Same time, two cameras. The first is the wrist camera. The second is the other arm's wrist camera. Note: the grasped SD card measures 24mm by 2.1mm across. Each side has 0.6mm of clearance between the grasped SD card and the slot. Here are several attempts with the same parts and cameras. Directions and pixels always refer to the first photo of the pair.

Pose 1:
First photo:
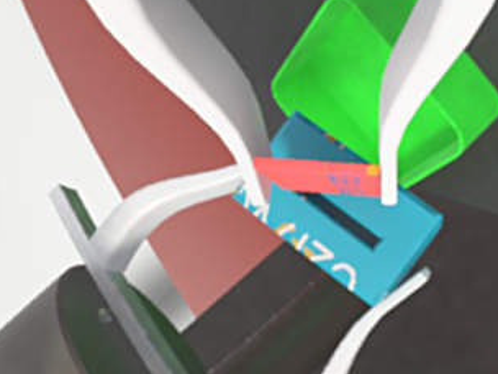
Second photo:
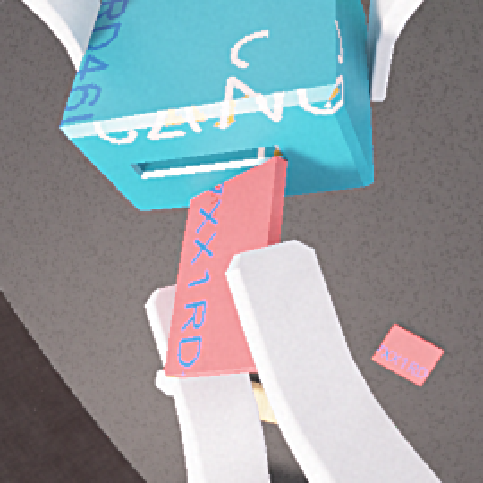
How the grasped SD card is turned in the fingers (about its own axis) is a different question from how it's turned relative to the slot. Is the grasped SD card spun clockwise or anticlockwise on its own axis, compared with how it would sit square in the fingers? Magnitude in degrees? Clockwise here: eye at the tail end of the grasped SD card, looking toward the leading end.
5° clockwise
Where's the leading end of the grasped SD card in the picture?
[333, 189]

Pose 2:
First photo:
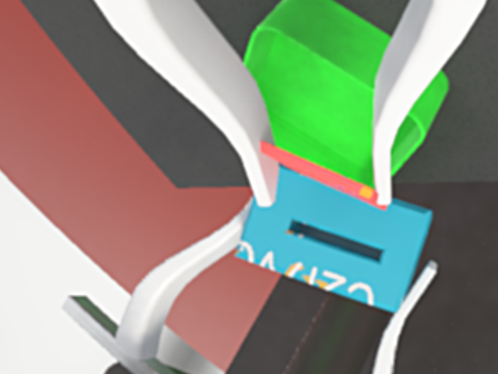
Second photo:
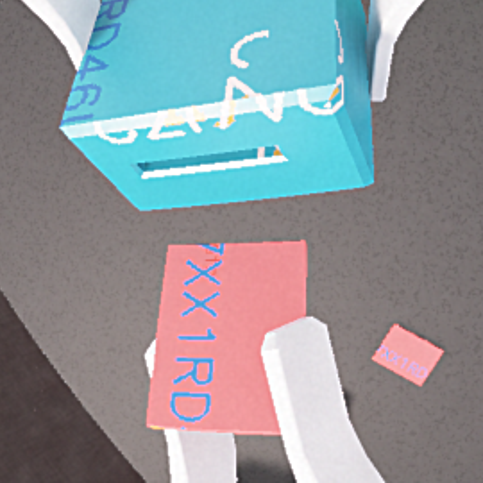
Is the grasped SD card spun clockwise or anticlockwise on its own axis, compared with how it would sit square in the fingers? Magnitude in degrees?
25° clockwise
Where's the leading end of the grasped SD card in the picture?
[341, 186]

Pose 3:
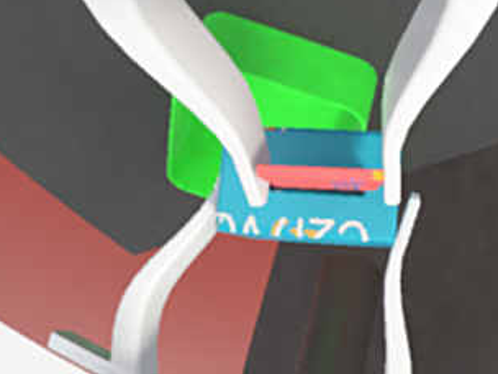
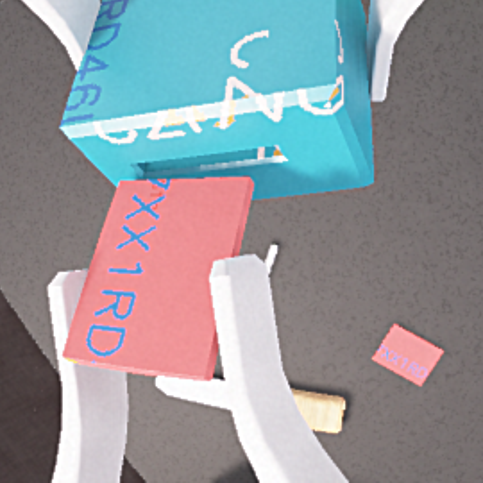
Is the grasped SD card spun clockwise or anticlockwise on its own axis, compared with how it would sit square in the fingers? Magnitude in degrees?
3° clockwise
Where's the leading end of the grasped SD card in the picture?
[325, 184]

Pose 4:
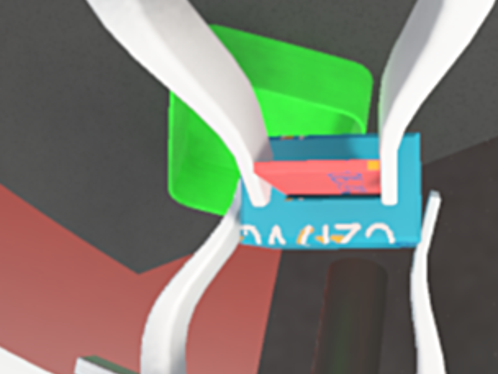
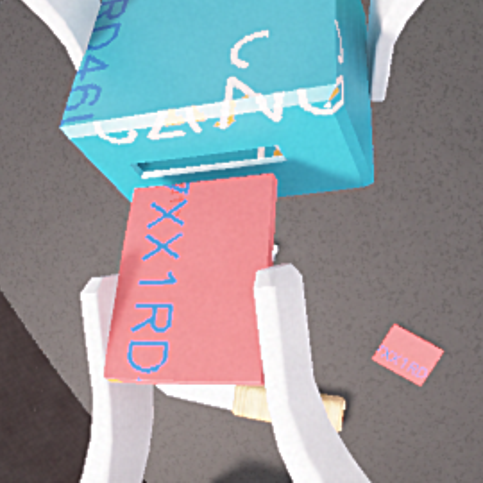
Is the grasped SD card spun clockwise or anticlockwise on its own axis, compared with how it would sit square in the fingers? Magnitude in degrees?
0°
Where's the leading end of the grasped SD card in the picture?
[333, 189]

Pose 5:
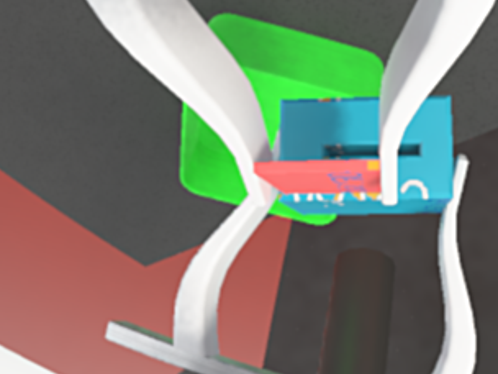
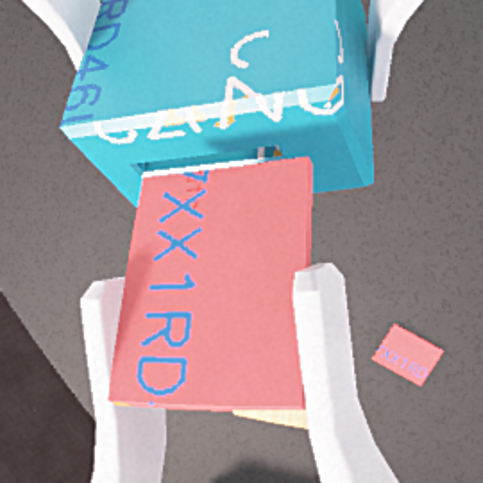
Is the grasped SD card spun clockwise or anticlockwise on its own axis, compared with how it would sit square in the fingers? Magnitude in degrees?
0°
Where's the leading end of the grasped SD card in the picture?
[333, 189]

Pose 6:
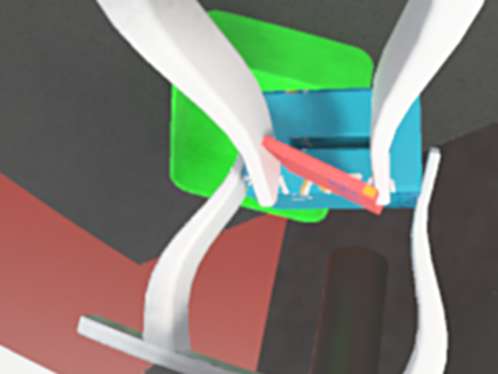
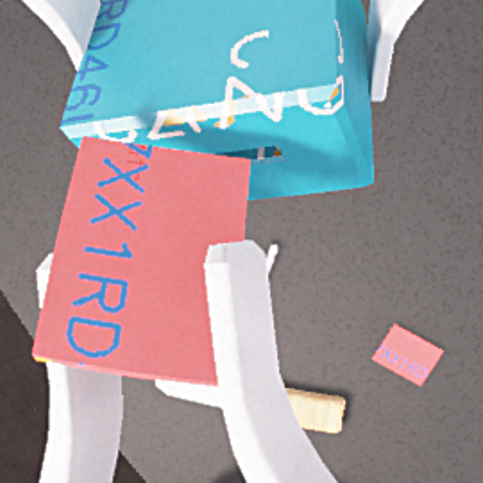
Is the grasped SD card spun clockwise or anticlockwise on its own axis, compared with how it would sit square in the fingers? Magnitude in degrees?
26° clockwise
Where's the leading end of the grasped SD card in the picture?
[335, 188]
